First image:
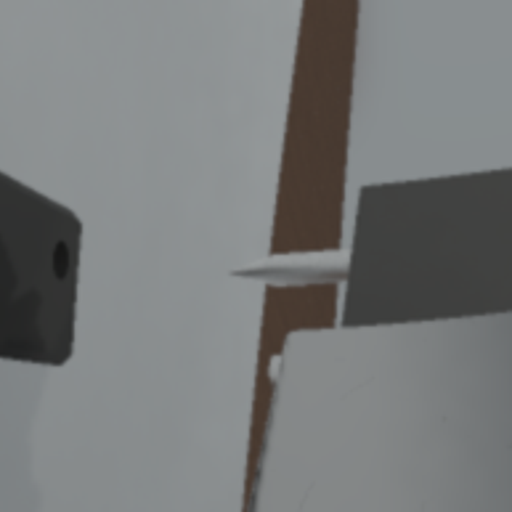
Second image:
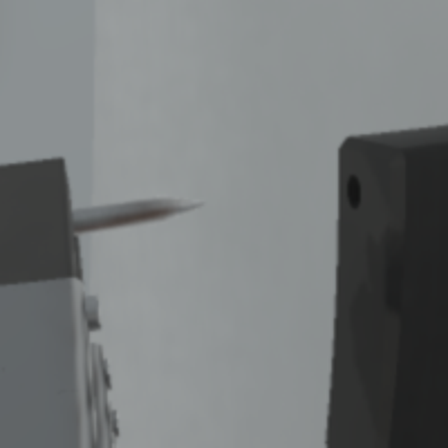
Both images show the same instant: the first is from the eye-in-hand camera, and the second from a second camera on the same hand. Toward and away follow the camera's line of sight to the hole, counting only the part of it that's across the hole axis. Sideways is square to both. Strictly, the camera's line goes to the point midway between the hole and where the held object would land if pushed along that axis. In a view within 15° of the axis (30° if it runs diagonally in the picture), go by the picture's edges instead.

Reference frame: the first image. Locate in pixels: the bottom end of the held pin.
(230, 273)

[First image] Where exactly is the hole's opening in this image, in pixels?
(61, 260)

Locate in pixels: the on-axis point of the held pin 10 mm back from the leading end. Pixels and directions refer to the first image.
(292, 269)

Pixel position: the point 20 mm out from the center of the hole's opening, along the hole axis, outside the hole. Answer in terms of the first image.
(178, 269)

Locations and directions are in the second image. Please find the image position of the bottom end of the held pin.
(204, 202)

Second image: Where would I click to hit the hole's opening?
(353, 191)

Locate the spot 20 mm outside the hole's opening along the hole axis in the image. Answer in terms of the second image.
(249, 203)

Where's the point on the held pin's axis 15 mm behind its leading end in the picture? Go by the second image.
(119, 216)

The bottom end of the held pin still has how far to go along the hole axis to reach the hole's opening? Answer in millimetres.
28.3 mm

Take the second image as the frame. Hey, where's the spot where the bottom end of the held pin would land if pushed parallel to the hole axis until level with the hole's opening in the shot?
(354, 187)

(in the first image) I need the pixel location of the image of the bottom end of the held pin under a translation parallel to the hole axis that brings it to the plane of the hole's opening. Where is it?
(63, 261)

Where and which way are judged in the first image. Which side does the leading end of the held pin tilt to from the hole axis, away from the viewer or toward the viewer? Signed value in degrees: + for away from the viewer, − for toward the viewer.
6

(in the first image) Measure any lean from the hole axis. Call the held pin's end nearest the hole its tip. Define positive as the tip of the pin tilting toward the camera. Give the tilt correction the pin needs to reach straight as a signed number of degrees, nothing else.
6

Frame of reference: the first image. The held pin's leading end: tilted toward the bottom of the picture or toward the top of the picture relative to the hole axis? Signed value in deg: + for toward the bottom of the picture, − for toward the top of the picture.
5

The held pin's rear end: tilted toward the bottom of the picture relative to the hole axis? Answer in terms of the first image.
no

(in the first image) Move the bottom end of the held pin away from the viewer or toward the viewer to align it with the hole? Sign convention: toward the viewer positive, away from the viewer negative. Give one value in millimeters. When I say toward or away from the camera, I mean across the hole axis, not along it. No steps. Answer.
0.8
